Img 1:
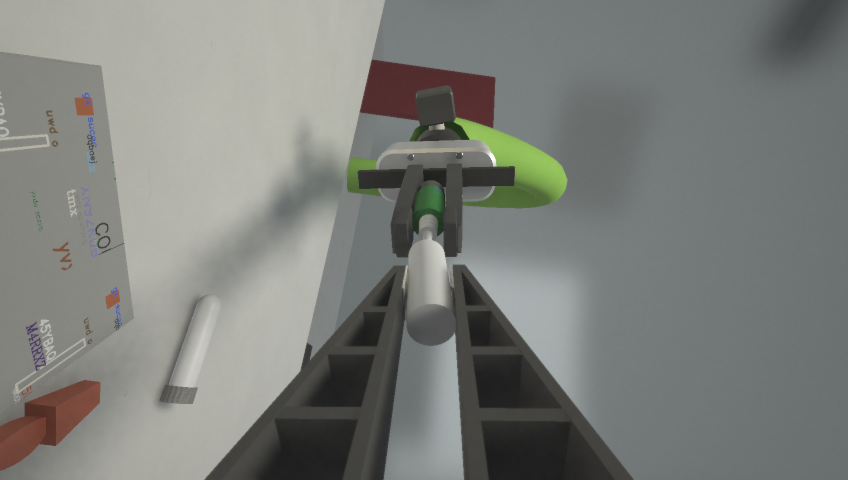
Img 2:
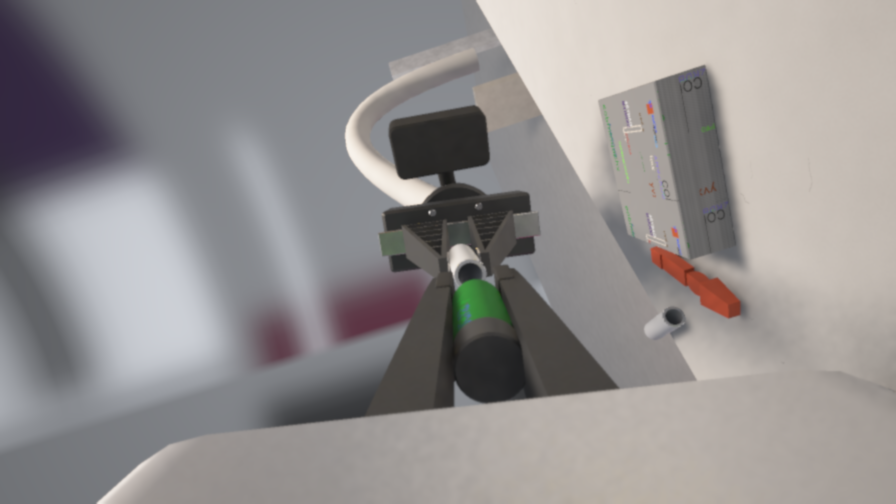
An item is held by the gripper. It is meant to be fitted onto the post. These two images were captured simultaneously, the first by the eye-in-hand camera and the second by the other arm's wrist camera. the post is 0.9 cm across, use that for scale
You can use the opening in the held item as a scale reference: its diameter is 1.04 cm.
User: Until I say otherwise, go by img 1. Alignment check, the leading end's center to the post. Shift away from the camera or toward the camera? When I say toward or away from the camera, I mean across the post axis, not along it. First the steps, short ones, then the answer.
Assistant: Img 1: leading end at (426, 255), post at (427, 244)
Img 2: leading end at (470, 274), post at (472, 284)
Let g be the gap along the axis, d the offset away from img 1's camera, and s the offset to the right in img 1
s ≈ 0.1 mm
In img 1 it looks 4.4 mm out along the axis: 0.4 g + 0.92 d = 4.4
In img 2 it looks 4.2 mm out along the axis: 0.25 g - 0.97 d - 0.02 s = 4.2
Solving: g = 13.2 mm, d = -0.9 mm
Answer: Away
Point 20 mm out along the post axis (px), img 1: (425, 266)
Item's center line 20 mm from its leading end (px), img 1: (428, 281)
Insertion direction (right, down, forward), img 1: [0.05, -0.37, 0.93]
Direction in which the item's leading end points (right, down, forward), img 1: [-0.01, -0.37, 0.93]
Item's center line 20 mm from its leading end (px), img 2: (465, 265)
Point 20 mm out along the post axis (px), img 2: (470, 273)
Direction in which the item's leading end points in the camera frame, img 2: [0.06, 0.16, -0.99]
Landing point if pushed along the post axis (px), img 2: (471, 282)
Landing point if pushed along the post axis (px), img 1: (427, 242)
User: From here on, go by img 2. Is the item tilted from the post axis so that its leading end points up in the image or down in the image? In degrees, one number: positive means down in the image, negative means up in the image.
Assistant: -1
